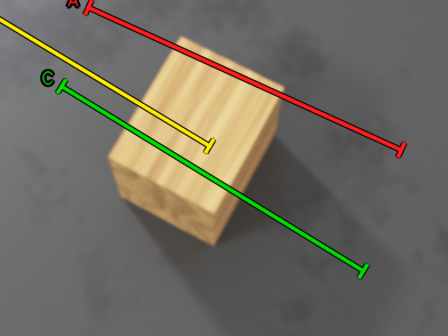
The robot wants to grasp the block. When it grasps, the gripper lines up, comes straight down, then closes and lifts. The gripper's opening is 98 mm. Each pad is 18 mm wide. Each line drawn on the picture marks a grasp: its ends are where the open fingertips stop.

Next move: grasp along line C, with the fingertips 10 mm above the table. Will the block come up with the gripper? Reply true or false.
true
